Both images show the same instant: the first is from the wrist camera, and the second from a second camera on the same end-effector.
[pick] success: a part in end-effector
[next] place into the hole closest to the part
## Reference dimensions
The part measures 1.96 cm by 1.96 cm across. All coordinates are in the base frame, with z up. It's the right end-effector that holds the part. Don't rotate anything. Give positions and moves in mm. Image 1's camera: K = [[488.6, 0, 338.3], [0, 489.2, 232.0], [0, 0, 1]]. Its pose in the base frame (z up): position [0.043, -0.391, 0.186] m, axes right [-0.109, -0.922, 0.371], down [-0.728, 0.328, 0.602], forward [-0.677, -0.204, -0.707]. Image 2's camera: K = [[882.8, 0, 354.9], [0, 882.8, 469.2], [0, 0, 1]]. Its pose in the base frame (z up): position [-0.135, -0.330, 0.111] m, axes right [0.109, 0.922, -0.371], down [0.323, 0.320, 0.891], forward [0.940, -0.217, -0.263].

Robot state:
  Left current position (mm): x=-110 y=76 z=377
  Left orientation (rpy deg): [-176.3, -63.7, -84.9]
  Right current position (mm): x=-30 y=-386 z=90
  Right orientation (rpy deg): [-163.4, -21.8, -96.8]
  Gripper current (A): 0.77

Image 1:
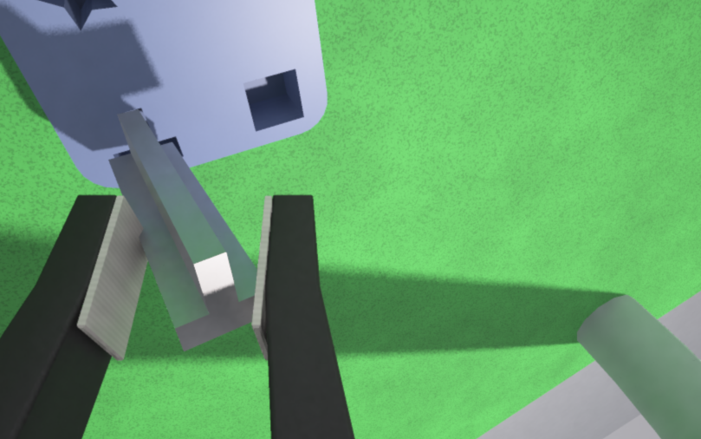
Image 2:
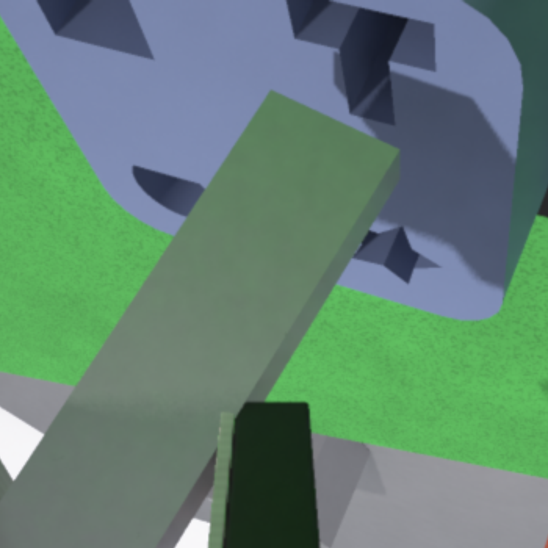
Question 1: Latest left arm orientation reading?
[-176.3, -63.7, -84.9]

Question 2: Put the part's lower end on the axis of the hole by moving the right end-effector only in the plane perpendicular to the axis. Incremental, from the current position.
x=-6 y=0 z=0
